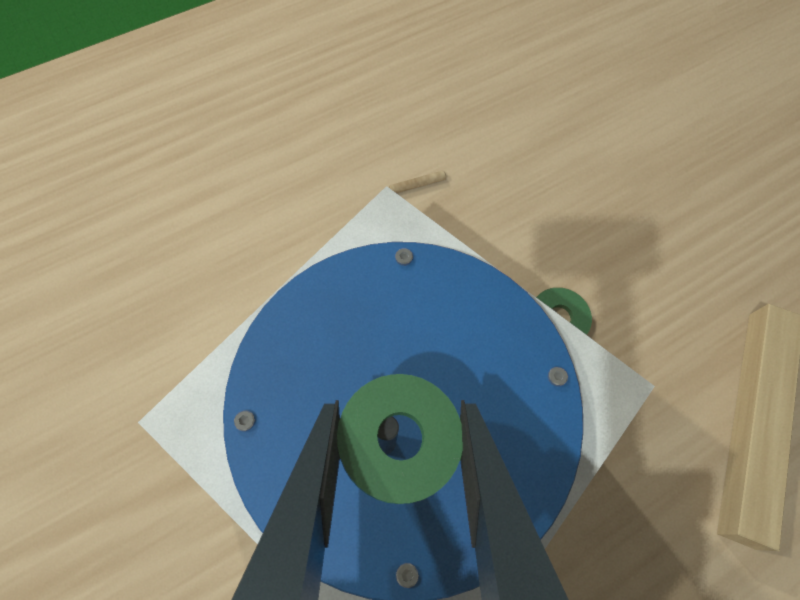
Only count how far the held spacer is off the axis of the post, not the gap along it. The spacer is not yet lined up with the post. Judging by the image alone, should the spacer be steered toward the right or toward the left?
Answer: Toward the left
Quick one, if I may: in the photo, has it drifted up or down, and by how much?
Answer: Down, 3.3 mm
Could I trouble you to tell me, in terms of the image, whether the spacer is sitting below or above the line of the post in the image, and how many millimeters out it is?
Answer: Below, 3.3 mm
